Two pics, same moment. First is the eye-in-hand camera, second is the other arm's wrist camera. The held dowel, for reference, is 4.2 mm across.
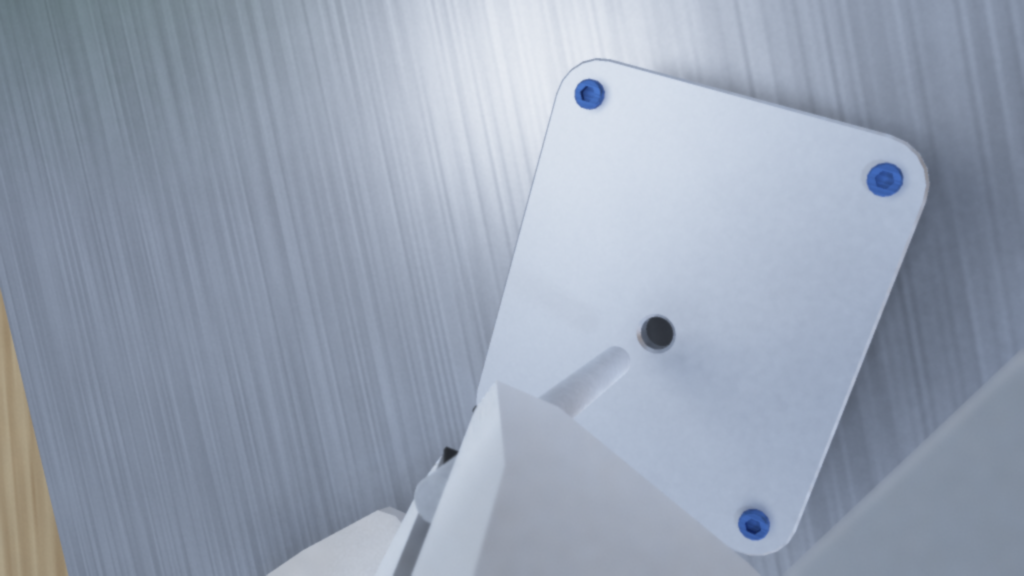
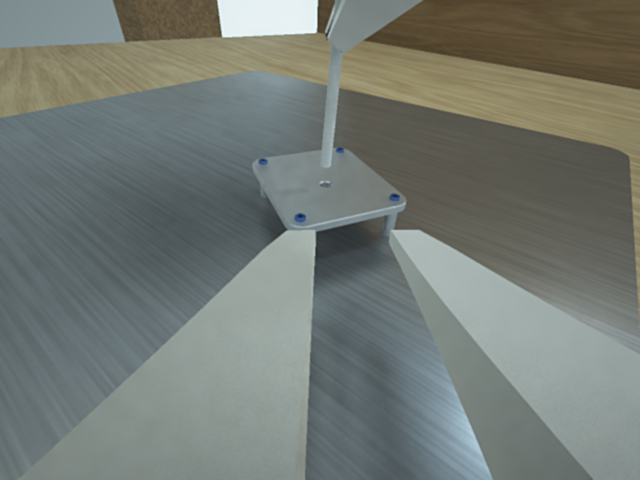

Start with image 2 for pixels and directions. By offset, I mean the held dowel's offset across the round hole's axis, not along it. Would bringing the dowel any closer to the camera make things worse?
Yes

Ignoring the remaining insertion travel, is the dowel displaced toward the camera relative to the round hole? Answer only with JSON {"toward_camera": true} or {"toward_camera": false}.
{"toward_camera": true}

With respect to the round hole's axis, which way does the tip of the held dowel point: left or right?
Left

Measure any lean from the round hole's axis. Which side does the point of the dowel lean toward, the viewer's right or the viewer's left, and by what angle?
The viewer's left, 3°

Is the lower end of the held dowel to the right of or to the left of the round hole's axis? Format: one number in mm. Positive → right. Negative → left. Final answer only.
-0.5

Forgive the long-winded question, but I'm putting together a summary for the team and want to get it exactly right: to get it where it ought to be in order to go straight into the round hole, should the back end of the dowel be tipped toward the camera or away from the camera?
Toward

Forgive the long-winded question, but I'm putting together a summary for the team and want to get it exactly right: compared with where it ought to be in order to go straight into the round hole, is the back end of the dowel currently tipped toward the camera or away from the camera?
Away
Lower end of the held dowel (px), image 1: (616, 360)
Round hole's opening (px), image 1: (655, 333)
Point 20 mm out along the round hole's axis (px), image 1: (610, 362)
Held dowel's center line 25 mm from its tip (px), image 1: (559, 405)
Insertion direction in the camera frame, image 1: [0.43, -0.14, 0.89]
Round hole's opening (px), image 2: (325, 184)
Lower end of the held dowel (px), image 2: (325, 166)
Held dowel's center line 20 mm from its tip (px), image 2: (330, 115)
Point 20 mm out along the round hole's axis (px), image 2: (327, 139)
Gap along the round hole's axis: 10.2 mm
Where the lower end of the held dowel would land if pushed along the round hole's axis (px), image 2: (324, 187)
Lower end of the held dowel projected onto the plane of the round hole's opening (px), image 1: (638, 346)
